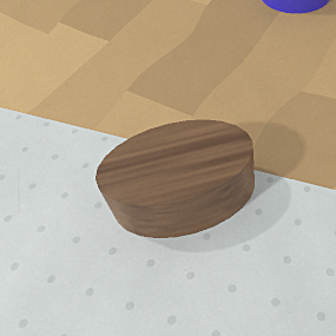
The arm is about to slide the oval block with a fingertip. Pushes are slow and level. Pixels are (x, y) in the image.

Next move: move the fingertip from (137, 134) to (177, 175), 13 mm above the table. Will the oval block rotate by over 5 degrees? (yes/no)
no
